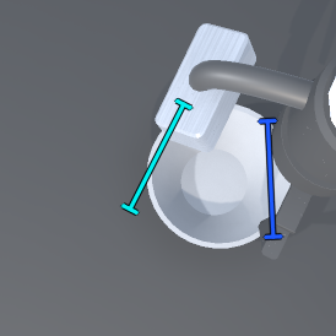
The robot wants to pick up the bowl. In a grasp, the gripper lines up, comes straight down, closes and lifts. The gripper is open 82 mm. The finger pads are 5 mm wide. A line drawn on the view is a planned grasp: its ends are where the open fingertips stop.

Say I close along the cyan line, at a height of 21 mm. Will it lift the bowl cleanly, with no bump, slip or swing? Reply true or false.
false
